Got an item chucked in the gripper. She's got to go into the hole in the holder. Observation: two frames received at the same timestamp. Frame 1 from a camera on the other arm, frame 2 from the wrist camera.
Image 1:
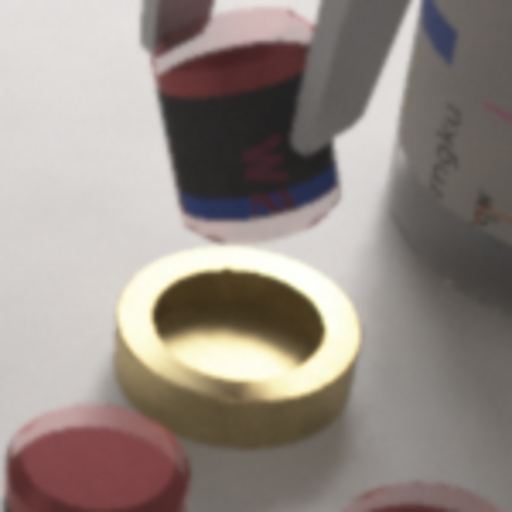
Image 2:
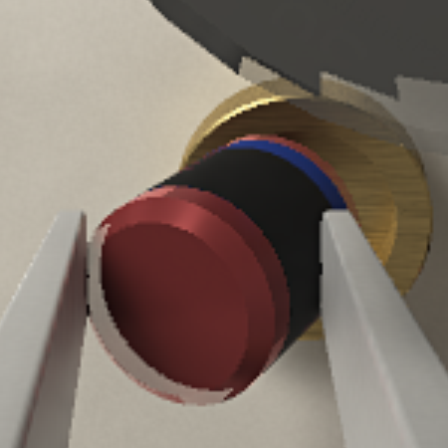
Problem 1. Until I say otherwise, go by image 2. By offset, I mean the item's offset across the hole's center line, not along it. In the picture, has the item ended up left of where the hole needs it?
Yes
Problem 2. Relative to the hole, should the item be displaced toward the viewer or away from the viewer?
Away from the viewer
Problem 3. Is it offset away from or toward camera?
Toward
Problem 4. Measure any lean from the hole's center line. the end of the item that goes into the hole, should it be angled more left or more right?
left
